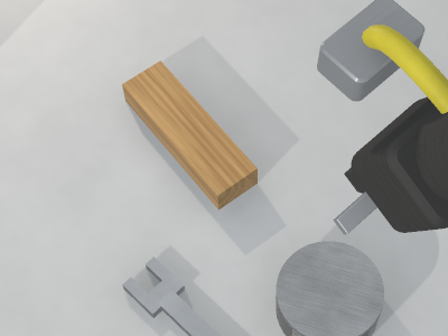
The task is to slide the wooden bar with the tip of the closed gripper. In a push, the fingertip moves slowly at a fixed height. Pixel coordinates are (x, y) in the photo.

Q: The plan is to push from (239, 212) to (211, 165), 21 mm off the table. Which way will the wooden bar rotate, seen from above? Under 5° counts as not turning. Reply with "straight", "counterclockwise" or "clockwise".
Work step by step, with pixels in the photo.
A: In the photo, it goes mostly up.
The center of mass is at (188, 133).
The push's line passes through the center of mass.
Pushing up, through the center of mass, slides it with almost no turn.
Answer: straight
